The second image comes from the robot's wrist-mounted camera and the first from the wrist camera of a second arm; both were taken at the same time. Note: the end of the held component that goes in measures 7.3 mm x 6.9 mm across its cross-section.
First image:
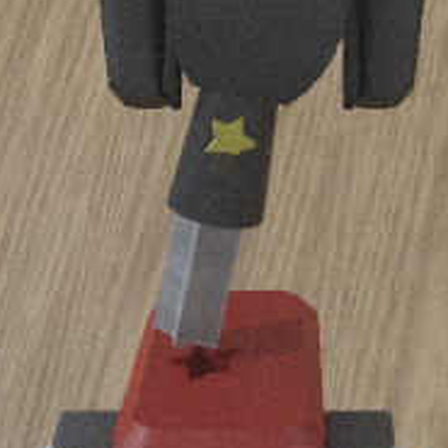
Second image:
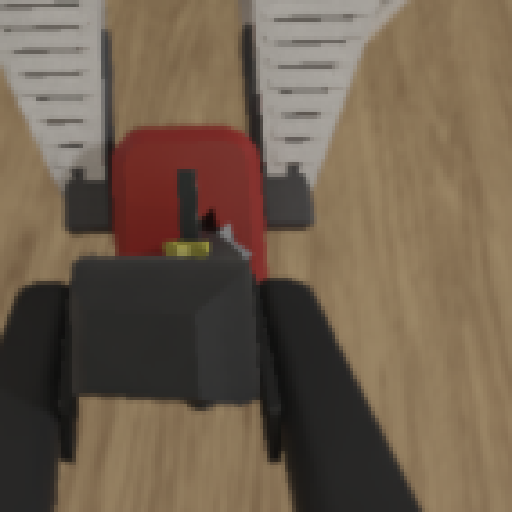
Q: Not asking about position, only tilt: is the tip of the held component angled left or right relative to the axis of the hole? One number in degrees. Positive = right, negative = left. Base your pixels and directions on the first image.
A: -12
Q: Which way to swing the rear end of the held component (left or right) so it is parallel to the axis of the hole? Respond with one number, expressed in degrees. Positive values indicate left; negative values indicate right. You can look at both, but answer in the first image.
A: 12
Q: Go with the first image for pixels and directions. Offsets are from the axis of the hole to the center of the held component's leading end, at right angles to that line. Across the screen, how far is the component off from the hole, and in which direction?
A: 2 mm to the left
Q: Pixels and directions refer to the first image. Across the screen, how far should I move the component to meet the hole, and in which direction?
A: 2 mm to the right
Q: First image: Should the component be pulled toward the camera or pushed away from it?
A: pulled
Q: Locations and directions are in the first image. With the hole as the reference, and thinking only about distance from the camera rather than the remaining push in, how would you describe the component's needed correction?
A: Closer to the camera
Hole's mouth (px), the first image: (206, 361)
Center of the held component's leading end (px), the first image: (188, 334)
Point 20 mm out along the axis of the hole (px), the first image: (201, 180)
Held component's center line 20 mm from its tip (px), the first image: (226, 156)
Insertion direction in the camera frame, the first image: [0.00, 0.97, 0.25]
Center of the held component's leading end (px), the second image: (222, 252)
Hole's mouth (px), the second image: (205, 238)
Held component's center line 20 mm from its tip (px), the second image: (195, 285)
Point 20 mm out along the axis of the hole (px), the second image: (215, 263)
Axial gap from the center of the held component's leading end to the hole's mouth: 2 mm
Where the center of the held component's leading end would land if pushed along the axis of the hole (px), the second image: (220, 249)
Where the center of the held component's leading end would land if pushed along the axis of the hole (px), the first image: (189, 354)
